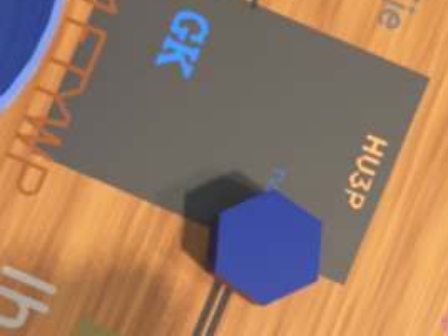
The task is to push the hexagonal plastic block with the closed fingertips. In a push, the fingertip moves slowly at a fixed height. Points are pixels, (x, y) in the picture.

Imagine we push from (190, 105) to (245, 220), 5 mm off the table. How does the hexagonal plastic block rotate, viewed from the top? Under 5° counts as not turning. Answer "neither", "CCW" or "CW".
neither
